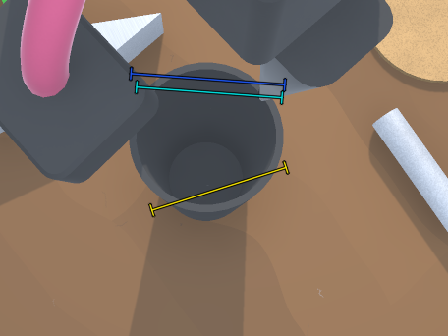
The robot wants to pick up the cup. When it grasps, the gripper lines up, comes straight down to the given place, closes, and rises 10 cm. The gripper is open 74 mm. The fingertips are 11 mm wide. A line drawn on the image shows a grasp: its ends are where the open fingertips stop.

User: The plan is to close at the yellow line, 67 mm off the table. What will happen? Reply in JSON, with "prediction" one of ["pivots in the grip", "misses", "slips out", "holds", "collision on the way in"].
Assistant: {"prediction": "holds"}
